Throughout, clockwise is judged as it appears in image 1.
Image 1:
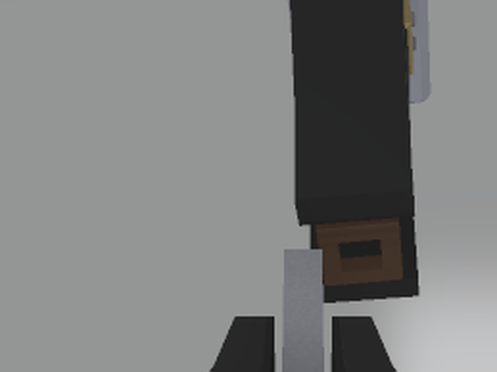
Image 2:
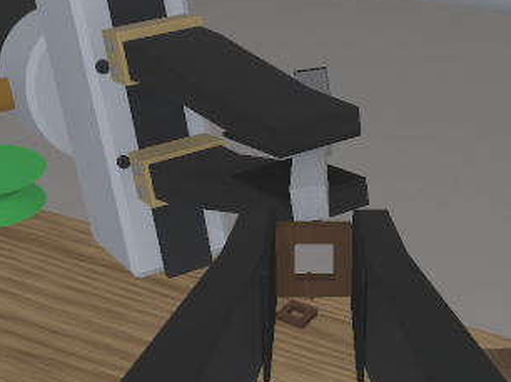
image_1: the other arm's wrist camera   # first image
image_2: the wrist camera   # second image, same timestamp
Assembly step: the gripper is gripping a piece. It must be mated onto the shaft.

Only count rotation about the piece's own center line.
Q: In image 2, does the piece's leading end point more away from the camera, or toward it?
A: away
